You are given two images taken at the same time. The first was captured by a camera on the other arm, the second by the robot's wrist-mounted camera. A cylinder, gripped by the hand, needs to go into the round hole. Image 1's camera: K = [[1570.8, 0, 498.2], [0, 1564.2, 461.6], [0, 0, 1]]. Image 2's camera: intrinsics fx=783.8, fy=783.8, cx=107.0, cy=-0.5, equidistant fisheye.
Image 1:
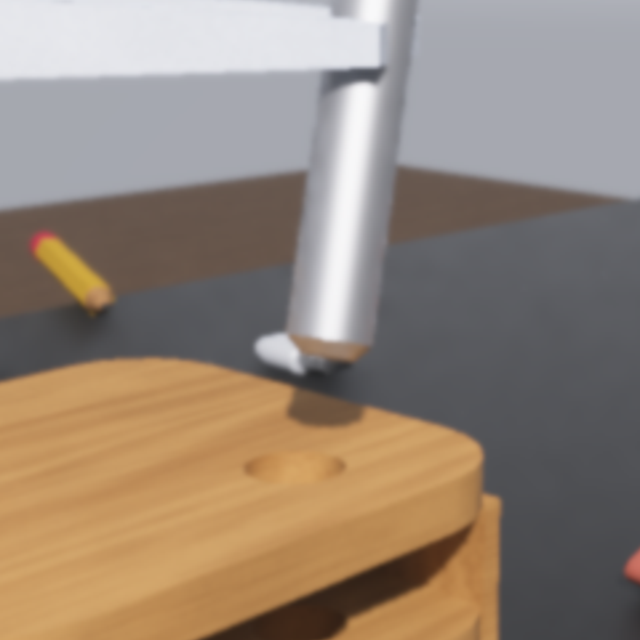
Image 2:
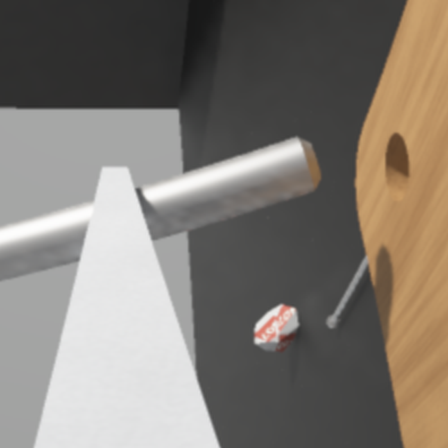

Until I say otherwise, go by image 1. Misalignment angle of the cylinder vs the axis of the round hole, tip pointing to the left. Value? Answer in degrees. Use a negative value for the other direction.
9

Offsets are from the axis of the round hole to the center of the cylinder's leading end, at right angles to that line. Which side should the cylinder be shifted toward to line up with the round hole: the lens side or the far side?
the far side

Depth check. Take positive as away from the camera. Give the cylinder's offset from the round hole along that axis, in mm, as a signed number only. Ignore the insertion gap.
-1.3

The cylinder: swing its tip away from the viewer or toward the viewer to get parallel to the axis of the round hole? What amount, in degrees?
Away, 18 degrees

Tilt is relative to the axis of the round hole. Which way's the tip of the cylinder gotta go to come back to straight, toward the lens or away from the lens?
Away

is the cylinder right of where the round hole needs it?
yes

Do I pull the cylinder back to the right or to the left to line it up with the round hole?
left
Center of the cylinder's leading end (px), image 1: (327,357)
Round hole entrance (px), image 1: (295,467)
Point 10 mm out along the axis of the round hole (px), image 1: (293,392)
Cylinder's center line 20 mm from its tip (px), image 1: (348,198)
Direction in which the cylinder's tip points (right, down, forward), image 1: [-0.13, 0.99, -0.01]
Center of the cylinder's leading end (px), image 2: (315,160)
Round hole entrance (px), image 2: (396,167)
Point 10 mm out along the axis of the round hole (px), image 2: (346,169)
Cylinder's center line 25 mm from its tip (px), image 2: (189,201)
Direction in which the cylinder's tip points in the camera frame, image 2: [0.94, -0.32, -0.13]
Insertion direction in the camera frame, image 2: [1.00, 0.00, 0.00]
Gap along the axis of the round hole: 14.8 mm
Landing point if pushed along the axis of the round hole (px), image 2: (389,157)
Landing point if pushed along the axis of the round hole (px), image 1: (328,469)
